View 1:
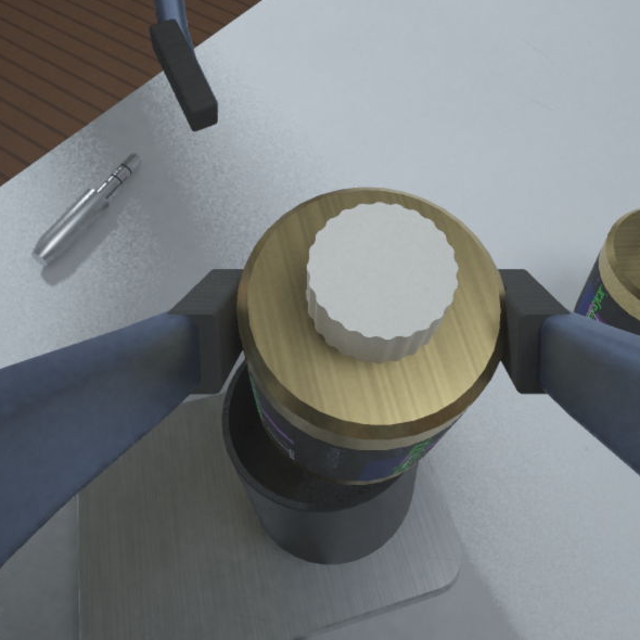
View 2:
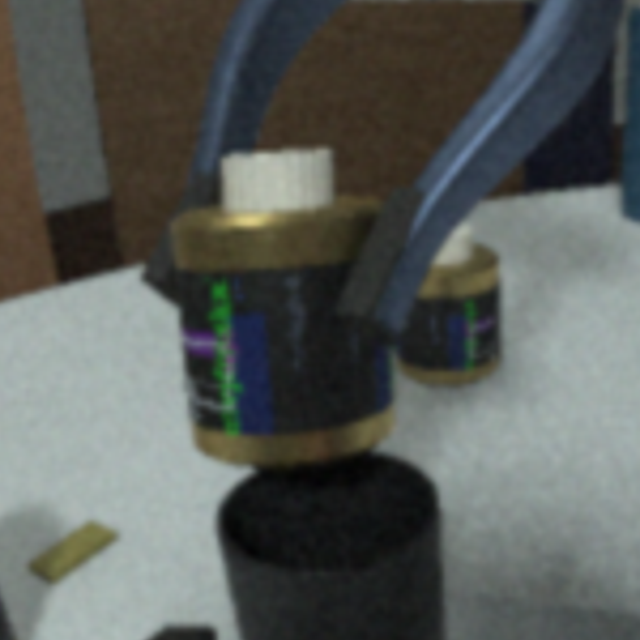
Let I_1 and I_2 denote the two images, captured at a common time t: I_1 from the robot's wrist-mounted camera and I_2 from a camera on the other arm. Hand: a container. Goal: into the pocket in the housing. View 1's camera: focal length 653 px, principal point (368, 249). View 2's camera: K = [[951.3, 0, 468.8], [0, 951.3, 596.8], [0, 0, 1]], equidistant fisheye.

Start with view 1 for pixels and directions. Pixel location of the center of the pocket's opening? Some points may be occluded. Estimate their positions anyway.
(323, 406)
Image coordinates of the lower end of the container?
(353, 384)
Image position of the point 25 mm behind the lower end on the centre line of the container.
(362, 351)
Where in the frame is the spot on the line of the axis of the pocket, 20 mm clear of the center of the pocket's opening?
(319, 372)
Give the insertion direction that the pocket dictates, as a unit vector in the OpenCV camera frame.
[0.00, 0.61, 0.79]
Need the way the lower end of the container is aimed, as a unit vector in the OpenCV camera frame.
[-0.09, 0.46, 0.88]
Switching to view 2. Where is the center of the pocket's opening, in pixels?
(326, 504)
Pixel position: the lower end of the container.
(294, 436)
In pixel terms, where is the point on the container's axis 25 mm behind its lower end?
(287, 334)
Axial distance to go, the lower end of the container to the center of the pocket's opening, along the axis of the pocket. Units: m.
0.016 m
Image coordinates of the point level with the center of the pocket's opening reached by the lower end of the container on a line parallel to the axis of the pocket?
(302, 493)
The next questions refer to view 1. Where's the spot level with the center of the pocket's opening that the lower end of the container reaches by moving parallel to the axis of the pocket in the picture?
(355, 411)
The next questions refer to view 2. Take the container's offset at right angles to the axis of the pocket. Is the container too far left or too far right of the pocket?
left
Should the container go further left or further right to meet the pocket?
right
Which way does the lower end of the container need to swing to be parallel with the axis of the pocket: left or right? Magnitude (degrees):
2.7° right
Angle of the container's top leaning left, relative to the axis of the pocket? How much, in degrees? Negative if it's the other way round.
-2.7
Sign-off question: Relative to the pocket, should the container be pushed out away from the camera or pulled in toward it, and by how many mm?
In toward the camera, 7 mm
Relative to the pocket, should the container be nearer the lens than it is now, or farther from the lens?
Nearer
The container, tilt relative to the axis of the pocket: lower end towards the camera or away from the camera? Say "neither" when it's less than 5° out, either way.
towards
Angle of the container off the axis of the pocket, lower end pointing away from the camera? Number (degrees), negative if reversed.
-11.0
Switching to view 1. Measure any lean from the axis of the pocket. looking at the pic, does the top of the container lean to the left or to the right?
right
